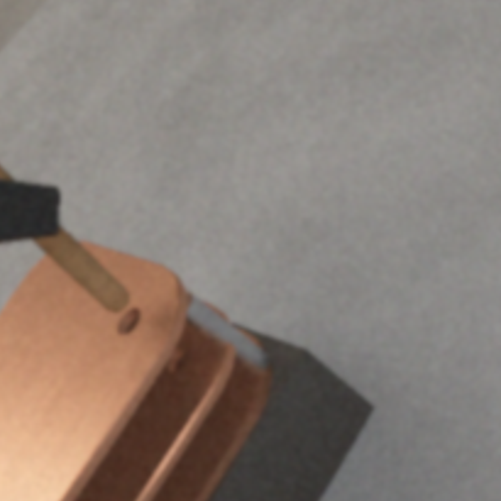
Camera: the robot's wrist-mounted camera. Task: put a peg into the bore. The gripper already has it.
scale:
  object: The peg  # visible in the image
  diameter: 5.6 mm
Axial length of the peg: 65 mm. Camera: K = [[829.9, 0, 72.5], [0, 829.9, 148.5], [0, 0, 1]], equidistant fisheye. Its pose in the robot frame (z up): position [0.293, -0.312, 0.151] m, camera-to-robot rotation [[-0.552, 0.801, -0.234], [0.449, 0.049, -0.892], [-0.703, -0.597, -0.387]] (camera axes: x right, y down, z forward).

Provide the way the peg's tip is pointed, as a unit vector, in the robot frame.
[0.06, -0.18, -0.98]

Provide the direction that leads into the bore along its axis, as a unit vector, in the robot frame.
[0.00, 0.00, -1.00]

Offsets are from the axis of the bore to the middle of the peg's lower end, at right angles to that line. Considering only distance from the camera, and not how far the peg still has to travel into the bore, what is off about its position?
It is too close to the camera

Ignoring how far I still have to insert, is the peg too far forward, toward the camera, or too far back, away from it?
It's too far forward.

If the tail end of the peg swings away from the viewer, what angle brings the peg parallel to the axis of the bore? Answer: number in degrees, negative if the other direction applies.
10

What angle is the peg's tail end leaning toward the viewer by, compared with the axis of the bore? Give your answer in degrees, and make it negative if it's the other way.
10

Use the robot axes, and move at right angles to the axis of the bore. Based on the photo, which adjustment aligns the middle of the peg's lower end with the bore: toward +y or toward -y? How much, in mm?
1.7 mm -y

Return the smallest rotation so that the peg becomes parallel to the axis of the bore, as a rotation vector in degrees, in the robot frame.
[10, 3, 0]

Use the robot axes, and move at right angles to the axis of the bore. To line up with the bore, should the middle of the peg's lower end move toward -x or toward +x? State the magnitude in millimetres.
1.7 mm +x

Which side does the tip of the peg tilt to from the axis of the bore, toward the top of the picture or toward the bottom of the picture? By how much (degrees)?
5° down

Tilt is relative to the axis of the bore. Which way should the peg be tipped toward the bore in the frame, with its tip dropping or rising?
rising

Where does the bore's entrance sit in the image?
(128, 321)

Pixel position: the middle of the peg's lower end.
(122, 305)

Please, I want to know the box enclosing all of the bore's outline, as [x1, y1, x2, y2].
[117, 307, 140, 335]

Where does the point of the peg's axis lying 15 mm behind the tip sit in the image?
(78, 263)

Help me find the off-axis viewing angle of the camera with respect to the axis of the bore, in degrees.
57

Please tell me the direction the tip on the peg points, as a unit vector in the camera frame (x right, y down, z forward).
[0.58, 0.62, 0.53]

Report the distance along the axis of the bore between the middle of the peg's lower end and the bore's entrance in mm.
4.3 mm

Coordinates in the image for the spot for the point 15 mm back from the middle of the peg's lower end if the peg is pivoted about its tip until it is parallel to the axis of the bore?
(68, 264)

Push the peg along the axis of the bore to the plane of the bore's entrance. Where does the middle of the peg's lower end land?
(137, 316)
